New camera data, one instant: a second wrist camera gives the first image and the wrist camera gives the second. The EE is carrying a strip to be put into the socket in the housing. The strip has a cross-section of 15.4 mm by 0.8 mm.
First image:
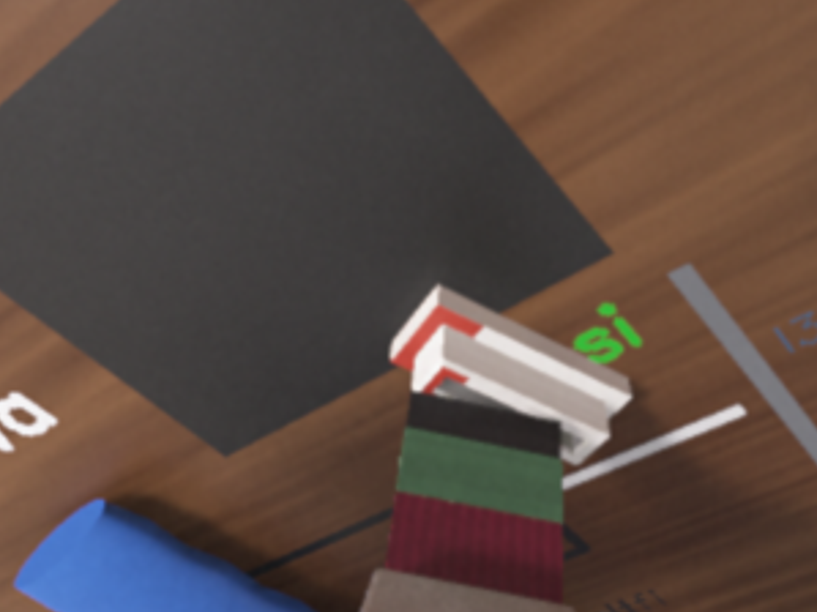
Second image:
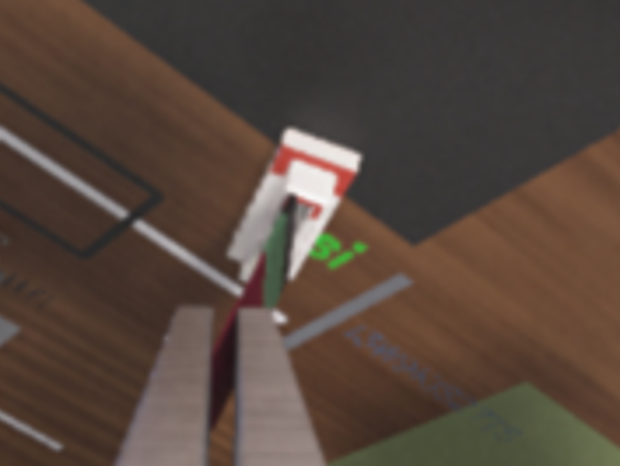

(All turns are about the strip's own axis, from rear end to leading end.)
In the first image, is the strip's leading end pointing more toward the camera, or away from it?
Away
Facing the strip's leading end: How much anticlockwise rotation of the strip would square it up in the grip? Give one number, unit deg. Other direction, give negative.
0
